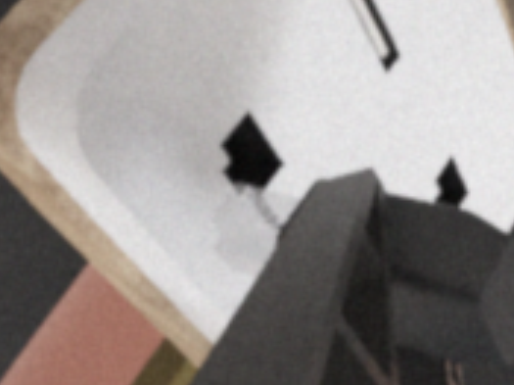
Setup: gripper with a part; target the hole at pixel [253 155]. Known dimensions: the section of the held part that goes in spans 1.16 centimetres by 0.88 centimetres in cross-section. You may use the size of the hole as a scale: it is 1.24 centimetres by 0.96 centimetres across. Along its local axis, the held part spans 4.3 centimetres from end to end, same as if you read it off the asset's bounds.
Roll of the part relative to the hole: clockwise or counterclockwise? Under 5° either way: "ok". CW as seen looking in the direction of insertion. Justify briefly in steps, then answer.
Across its tip, its midline runs from x=224, y=251 to x=259, y=203
Matched to the hole, that would run from x=224, y=251 to x=258, y=203
So it's rolled about 1° clockwise
So: ok
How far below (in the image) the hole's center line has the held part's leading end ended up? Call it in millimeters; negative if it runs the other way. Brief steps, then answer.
Tip at x=241, y=227, hole at x=253, y=155
Gap along the axis ≈ 8.0 mm
Pushed straight in, it lands at x=205, y=215
Its miss has a component of 70.9 px down in the image
Scale that way ≈ 6.75 px/mm
Offset = 70.9 / 6.75 = 10.5 mm
So: 10.5
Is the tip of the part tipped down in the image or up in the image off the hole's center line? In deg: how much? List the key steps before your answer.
Tip at x=241, y=227
30 mm back along its center line: x=418, y=276
If it were straight, that would be at x=413, y=283
The difference has a component of 7.6 px up in the image
At about 8.5 px/mm, that's 7.6 / 8.5 = 0.9 mm
Its rear end leans asin(0.9 / 30) = 2° that way, so its tip points down in the image
So: 2° down
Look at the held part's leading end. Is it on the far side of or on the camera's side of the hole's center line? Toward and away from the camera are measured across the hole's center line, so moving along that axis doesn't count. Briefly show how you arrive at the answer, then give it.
Tip at x=241, y=227, hole at x=253, y=155
Gap along the axis ≈ 8.0 mm
Pushed straight in, it lands at x=205, y=215
Its miss has a component of 29.8 px towards the camera
Scale that way ≈ 4.91 px/mm
Offset = 29.8 / 4.91 = 6.1 mm
So: camera's side
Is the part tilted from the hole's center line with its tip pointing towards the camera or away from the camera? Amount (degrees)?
1° towards
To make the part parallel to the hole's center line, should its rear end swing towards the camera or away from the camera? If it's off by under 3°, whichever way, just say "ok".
ok
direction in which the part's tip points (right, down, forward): [-0.78, -0.23, 0.58]
